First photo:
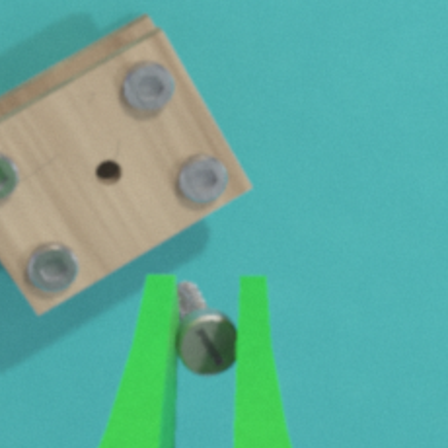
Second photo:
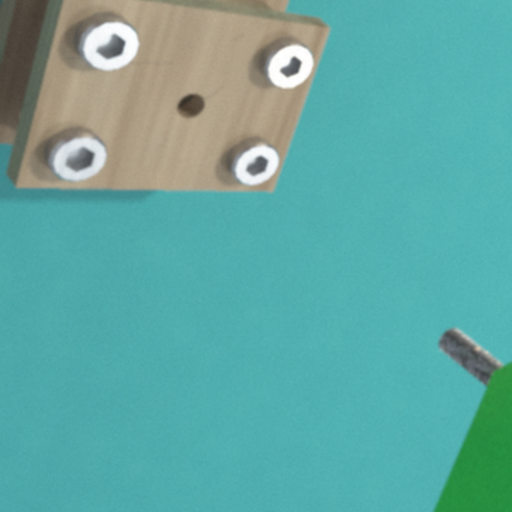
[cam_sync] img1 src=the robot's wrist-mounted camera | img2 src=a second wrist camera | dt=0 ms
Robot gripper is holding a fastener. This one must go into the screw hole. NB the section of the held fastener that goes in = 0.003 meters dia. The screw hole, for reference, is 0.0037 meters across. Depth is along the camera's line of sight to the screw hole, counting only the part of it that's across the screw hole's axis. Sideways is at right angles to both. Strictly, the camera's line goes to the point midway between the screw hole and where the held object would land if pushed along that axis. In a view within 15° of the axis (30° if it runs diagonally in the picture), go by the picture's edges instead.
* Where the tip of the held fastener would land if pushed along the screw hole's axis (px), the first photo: (107, 151)
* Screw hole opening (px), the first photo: (108, 172)
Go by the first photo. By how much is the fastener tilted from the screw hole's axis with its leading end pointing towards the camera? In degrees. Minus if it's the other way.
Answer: -7
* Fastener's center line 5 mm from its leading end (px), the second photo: (476, 361)
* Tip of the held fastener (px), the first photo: (184, 295)
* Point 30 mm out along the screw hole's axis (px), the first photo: (144, 243)
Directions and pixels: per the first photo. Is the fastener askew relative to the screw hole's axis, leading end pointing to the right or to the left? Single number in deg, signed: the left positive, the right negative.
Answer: -1
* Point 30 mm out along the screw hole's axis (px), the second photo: (310, 232)
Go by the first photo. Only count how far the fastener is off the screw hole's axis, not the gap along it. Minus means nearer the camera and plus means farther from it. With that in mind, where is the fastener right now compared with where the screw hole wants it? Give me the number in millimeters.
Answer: -2.8 mm
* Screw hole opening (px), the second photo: (191, 106)
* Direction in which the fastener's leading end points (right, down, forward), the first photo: [-0.27, -0.19, 0.94]
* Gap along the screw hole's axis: 55.1 mm
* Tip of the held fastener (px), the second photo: (448, 338)
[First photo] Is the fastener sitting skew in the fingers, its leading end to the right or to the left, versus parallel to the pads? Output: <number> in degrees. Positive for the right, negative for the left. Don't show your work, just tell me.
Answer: -11
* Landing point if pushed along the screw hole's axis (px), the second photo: (206, 88)
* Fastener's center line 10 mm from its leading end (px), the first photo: (197, 322)
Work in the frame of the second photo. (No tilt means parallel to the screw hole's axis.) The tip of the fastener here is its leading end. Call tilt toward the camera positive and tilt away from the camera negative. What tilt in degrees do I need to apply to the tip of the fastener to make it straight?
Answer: +5°
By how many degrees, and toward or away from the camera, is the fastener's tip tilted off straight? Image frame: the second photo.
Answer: 5 degrees, away from the camera.
